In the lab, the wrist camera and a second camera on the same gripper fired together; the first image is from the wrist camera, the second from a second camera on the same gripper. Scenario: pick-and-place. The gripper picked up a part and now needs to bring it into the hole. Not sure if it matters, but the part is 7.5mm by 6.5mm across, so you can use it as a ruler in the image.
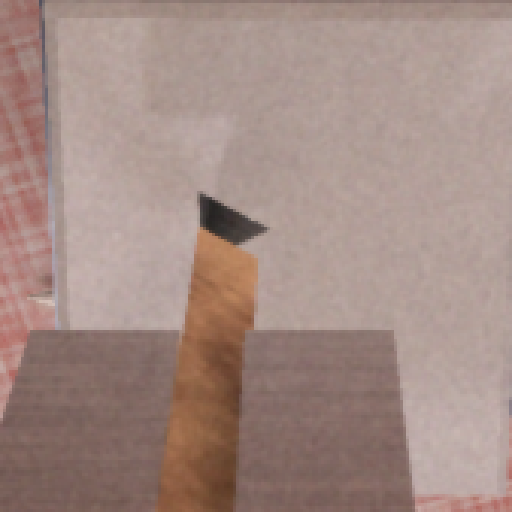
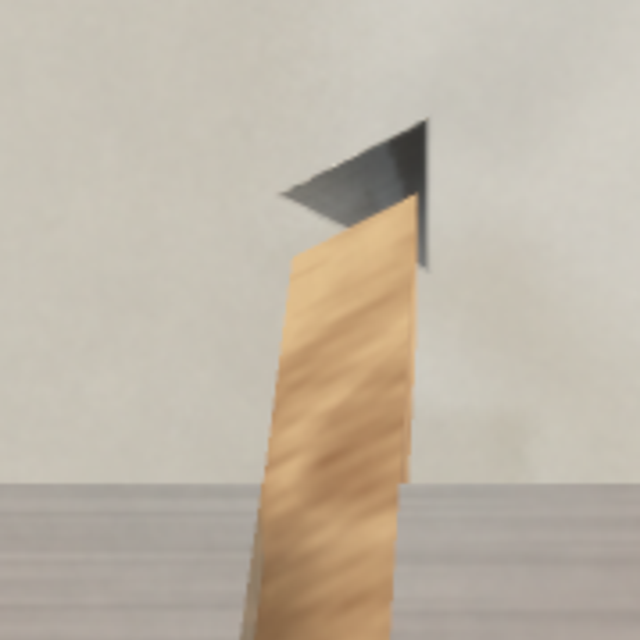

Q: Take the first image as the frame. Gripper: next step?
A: It's lined up and straight, so push it straight in.
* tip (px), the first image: (218, 258)
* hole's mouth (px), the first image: (222, 229)
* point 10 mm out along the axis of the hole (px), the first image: (218, 266)
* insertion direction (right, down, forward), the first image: [-0.02, -0.28, 0.96]
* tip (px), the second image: (375, 257)
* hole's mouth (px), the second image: (378, 196)
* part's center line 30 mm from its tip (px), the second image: (348, 595)
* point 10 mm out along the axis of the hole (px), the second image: (371, 287)
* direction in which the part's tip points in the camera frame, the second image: [-0.02, -0.37, 0.93]
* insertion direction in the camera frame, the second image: [-0.02, -0.37, 0.93]
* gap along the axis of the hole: 7 mm
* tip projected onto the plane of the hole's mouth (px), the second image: (380, 192)
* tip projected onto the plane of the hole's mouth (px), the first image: (221, 231)
